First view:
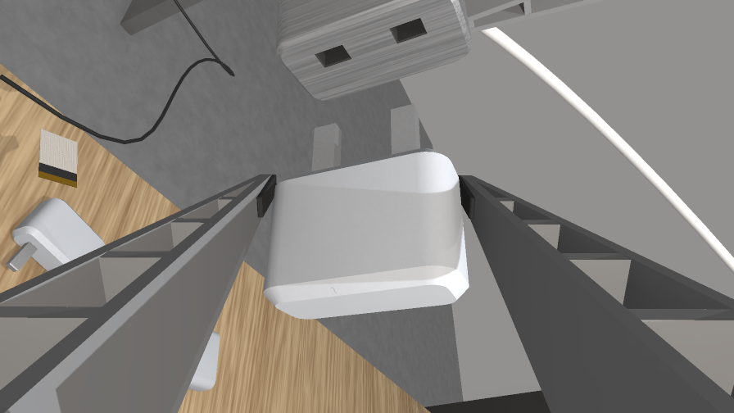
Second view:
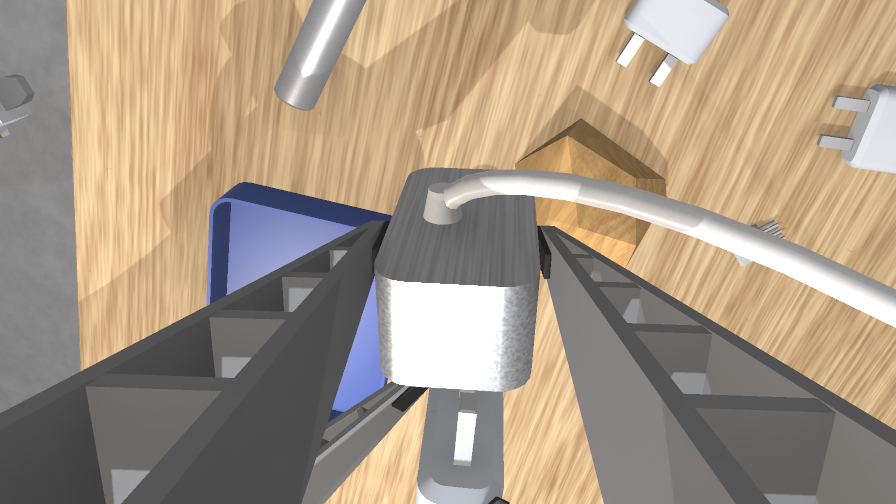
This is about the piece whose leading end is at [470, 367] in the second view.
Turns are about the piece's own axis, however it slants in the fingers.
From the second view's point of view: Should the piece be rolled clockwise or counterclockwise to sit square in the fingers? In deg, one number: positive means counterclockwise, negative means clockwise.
22

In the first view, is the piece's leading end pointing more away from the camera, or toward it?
Away

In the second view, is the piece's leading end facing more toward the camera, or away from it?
Toward

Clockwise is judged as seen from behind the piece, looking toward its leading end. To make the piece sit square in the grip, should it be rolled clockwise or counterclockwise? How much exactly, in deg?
22° clockwise

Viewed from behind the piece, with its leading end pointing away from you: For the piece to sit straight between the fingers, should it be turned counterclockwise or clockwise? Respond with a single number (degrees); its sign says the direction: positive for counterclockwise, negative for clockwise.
-22

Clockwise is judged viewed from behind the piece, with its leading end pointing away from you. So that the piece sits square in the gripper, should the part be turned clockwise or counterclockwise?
Clockwise
